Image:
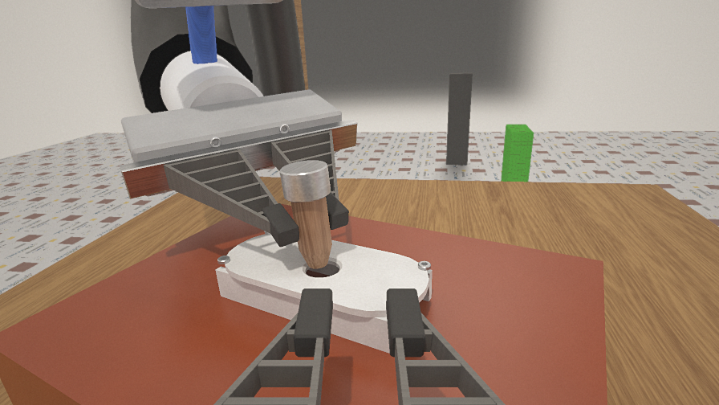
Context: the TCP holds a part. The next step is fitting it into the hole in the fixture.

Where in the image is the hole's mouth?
[322, 266]

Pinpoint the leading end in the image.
[318, 263]

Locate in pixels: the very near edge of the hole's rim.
[323, 276]

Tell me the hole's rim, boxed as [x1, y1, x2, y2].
[305, 258, 339, 276]

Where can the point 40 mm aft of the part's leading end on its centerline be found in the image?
[303, 167]

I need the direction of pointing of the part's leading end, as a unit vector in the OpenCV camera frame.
[0.09, 0.93, 0.36]

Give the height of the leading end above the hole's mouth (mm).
1.1 mm

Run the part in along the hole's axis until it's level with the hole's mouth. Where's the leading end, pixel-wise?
[318, 265]

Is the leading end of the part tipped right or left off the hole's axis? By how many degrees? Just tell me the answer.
right, 3°

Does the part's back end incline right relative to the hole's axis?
no

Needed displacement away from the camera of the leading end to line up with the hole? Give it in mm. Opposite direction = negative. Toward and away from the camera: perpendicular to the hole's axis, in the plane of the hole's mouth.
-1.1

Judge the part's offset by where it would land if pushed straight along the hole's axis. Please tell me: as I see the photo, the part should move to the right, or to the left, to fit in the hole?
To the right

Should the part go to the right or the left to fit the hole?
It should go to the right.

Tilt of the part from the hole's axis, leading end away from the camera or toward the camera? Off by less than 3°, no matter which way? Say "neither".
neither
